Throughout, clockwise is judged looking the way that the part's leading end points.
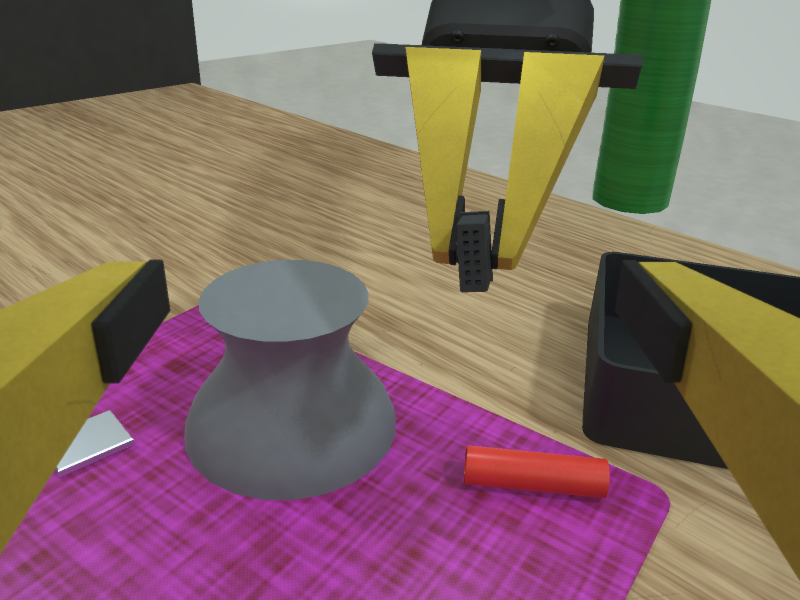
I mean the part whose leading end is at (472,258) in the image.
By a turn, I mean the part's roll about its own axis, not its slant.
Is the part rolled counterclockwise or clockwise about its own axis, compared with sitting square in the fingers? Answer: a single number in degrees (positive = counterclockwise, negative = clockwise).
-8
